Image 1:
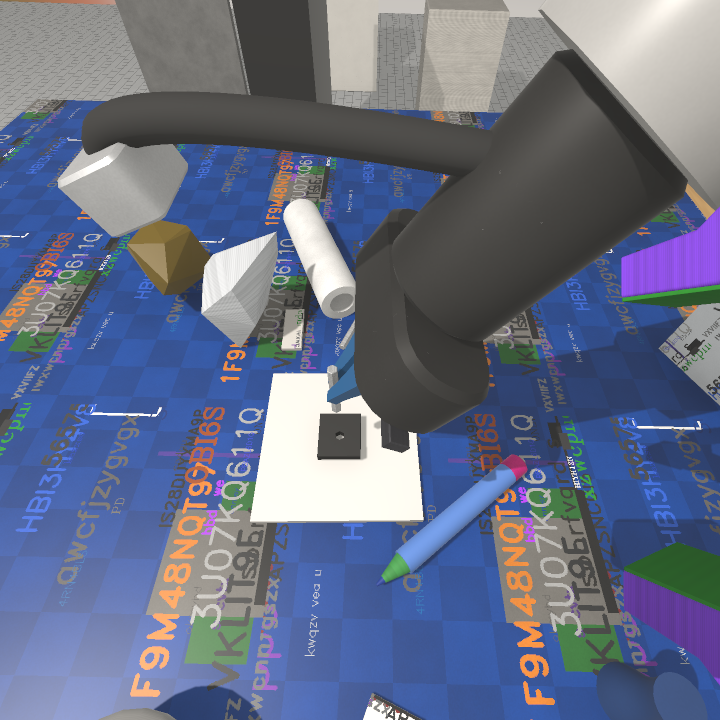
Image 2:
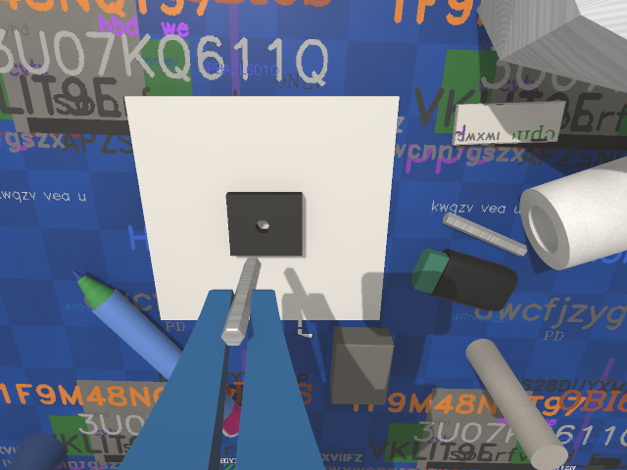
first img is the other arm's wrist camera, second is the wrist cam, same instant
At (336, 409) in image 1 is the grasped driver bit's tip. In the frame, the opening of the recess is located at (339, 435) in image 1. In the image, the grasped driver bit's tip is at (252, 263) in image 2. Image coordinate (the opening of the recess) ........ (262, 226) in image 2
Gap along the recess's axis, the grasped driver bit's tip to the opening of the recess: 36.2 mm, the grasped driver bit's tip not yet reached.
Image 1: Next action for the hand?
It's lined up and straight, so push it straight in.
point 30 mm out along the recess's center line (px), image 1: (337, 414)
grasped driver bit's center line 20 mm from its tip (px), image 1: (334, 391)
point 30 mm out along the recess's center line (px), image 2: (254, 256)
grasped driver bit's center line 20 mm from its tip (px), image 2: (245, 292)
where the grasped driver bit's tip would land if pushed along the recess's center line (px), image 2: (262, 226)
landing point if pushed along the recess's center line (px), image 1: (339, 435)
